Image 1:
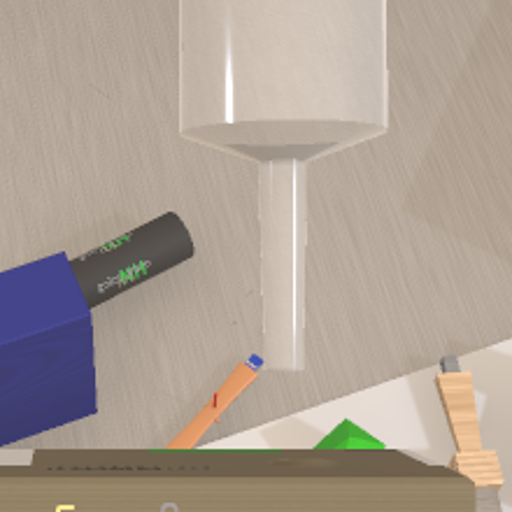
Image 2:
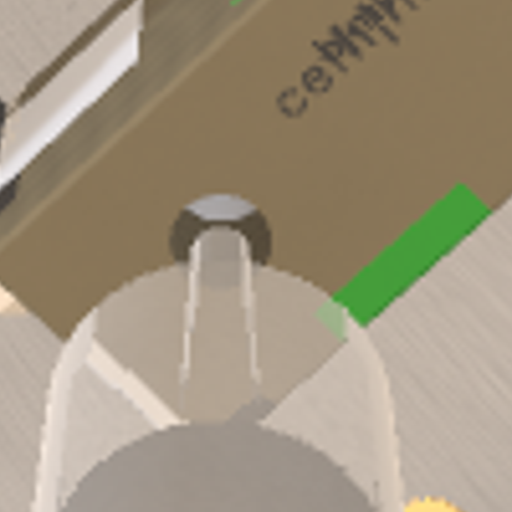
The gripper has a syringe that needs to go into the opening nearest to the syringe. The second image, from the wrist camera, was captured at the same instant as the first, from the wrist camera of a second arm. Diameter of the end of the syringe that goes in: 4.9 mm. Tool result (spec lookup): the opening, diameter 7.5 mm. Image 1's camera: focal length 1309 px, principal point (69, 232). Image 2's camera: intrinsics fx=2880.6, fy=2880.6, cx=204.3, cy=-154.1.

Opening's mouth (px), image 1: (305, 462)
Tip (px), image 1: (284, 370)
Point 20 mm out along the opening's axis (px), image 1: (303, 270)
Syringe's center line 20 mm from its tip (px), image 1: (282, 175)
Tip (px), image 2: (220, 252)
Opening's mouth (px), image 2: (220, 242)
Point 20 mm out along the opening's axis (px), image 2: (219, 366)
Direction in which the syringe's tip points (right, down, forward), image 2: [0.01, -0.28, 0.96]
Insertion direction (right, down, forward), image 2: [0.01, -0.28, 0.96]
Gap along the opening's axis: 9.7 mm
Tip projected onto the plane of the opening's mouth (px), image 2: (221, 197)
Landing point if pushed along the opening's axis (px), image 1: (284, 465)

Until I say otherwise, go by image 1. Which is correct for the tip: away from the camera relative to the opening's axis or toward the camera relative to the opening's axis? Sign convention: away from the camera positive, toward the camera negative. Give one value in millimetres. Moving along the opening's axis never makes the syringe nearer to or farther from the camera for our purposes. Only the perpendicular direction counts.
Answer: -2.9

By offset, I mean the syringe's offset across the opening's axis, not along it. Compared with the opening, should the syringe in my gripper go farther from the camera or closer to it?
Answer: It should go farther from the camera.

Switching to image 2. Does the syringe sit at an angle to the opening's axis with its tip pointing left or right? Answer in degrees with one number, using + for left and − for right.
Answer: 0.1
